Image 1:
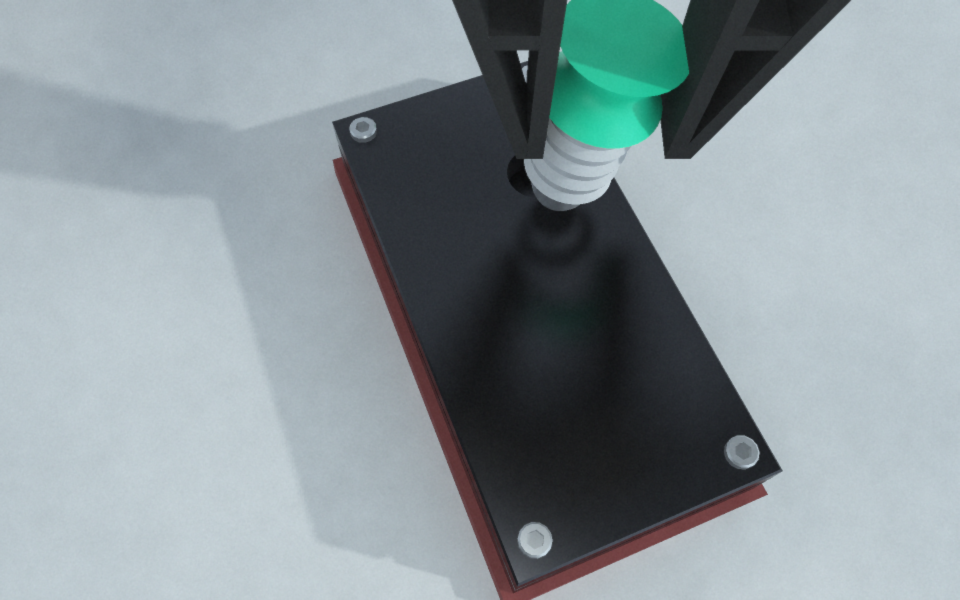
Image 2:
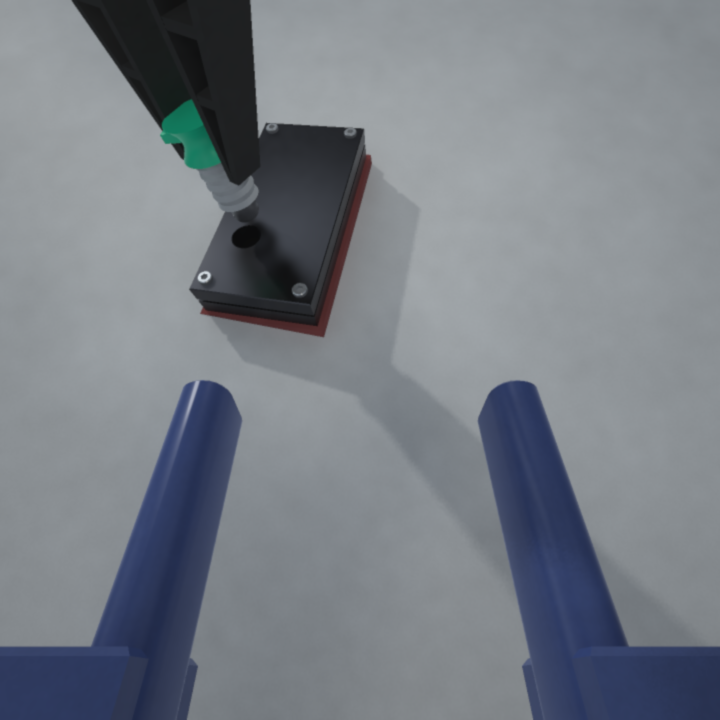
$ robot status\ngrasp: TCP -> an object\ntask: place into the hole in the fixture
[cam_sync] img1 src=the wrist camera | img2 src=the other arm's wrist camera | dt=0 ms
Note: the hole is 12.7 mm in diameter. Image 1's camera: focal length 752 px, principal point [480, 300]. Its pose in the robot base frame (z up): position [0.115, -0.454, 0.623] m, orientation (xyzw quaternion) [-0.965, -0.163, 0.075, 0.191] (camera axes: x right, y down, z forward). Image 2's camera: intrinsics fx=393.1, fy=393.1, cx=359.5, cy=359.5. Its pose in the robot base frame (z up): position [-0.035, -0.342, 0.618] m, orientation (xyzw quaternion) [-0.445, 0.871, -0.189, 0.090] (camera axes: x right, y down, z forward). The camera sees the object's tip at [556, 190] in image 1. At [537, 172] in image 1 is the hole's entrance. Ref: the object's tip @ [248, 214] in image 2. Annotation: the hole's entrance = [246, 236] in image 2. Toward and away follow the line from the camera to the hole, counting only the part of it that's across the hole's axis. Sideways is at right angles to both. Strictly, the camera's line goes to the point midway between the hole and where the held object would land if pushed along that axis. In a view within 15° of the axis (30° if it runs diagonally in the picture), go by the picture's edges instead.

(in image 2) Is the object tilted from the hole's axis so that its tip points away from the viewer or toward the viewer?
Toward
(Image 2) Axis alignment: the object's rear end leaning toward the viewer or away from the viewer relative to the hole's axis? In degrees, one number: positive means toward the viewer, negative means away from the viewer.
-8
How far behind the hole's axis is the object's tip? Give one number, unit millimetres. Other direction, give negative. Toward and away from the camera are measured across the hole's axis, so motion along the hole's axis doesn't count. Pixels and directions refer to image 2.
6.7
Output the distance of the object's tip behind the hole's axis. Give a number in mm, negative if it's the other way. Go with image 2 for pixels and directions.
6.7
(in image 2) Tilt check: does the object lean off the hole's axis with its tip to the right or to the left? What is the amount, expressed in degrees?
5° right
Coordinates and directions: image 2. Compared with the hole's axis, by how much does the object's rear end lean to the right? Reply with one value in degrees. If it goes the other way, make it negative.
-5
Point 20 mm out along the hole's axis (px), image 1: [545, 109]
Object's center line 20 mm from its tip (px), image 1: [585, 128]
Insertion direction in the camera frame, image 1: [0.00, 0.43, 0.90]
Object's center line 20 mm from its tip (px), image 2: [224, 171]
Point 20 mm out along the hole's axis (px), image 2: [227, 198]
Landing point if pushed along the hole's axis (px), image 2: [251, 222]
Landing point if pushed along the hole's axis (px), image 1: [554, 202]
